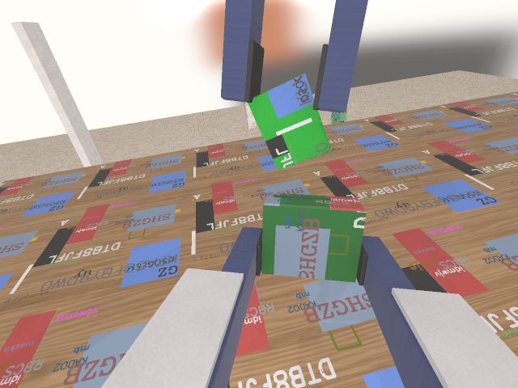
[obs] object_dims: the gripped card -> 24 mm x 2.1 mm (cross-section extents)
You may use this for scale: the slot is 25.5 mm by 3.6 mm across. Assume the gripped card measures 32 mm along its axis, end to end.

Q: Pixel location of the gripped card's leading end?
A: [304, 159]
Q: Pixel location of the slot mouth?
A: [302, 197]
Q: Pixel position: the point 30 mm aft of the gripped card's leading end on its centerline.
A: [277, 92]
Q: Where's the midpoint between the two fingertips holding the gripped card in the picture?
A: [283, 106]
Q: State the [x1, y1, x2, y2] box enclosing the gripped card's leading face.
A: [278, 148, 331, 170]
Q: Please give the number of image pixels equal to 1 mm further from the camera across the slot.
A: 0.7
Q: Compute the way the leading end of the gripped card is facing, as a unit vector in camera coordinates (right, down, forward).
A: [0.41, 0.81, 0.42]
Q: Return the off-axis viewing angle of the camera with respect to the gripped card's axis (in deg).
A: 68 degrees
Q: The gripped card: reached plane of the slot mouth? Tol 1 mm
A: no
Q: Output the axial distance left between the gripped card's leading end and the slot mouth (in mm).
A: 17 mm
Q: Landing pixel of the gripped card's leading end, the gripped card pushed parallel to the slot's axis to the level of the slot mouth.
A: [301, 198]
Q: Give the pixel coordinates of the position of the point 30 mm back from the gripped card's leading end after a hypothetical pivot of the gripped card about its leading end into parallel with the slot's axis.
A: [309, 84]
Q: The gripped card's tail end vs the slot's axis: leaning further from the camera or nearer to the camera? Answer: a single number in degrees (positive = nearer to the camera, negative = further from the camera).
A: 13
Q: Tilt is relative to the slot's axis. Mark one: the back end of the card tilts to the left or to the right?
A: left
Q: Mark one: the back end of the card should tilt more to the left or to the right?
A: right
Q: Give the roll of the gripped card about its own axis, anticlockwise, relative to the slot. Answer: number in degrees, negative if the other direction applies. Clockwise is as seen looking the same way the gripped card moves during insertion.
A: 0
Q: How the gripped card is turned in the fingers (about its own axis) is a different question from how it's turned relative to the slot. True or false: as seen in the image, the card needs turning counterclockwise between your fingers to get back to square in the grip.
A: False
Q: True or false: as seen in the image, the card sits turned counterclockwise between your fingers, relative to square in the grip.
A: True
